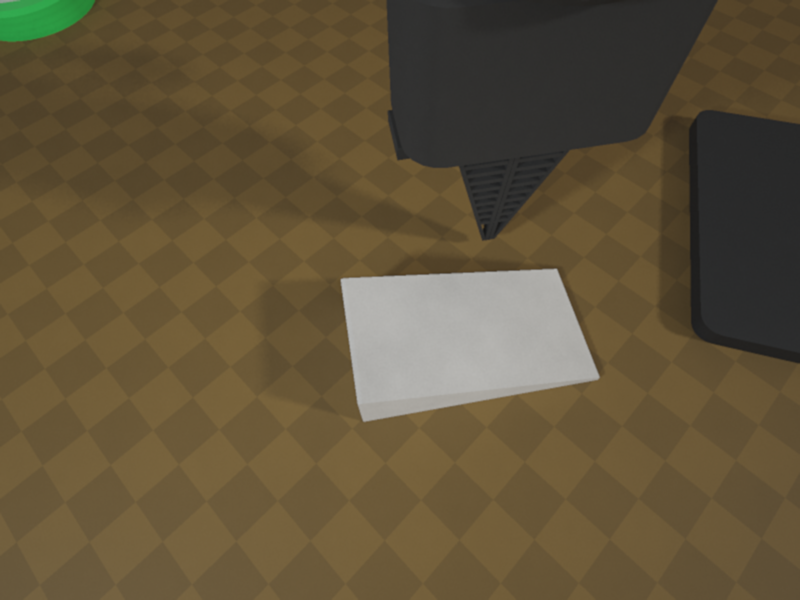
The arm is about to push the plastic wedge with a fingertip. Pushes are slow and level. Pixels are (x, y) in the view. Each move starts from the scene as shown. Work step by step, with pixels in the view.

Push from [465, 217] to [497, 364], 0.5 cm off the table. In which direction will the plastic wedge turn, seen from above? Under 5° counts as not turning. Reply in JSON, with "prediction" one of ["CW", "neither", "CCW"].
Center of mass: [438, 338]
Looking along the push, its line passes 2.5 cm left of the center of mass.
Pushing on the left turns it clockwise.
Answer: {"prediction": "CW"}

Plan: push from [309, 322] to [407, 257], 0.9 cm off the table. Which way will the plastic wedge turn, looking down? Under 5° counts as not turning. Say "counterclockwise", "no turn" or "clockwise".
Center of mass: [438, 338]
Looking along the push, its line passes 4.4 cm left of the center of mass.
Pushing on the left turns it clockwise.
Answer: clockwise

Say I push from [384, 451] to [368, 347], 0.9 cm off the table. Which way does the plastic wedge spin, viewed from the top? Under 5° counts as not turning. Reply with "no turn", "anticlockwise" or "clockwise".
Center of mass: [438, 338]
Looking along the push, its line passes 3.3 cm left of the center of mass.
Pushing on the left turns it clockwise.
Answer: clockwise

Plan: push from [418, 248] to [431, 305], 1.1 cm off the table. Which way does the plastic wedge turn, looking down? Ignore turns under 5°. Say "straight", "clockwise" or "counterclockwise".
Center of mass: [438, 338]
The line of the push goes through the center of mass.
That leaves almost no lever to turn it.
Answer: straight

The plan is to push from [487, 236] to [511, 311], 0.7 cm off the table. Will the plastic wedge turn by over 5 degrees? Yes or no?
Center of mass: [438, 338]
Looking along the push, its line passes 3.8 cm left of the center of mass.
Pushing on the left turns it clockwise.
Answer: Yes
